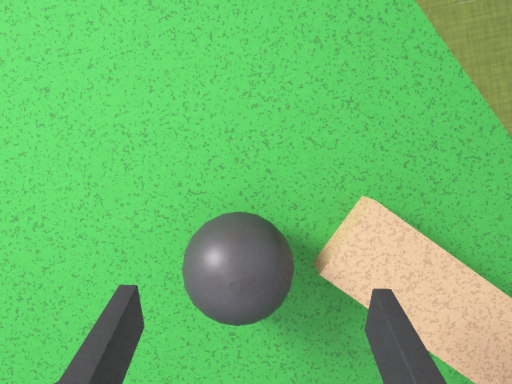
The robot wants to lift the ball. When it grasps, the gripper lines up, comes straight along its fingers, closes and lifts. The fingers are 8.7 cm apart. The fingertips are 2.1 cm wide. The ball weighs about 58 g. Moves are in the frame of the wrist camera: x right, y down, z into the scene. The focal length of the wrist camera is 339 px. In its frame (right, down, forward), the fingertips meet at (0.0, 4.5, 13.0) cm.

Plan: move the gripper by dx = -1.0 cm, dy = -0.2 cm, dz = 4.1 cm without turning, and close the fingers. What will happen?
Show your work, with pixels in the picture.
Open fingertips: (149, 274) and (322, 277)
Their height above the table: 3.4 cm
Way in: clear.
The fingers overlap it by 2.3 cm from their tips.
Width at the pads: 5.5 cm
Once gripped, the pads press on it about 10° from head-on.
Weight: about 58 g
Center of mass: (238, 266)
The pads can hold that.
Answer: It's held firmly, and lifts cleanly.

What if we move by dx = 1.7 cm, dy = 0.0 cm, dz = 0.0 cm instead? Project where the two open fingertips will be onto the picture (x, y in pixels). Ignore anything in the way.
(185, 306) and (412, 310)

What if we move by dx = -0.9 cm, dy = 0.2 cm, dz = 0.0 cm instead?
(118, 312) and (344, 316)
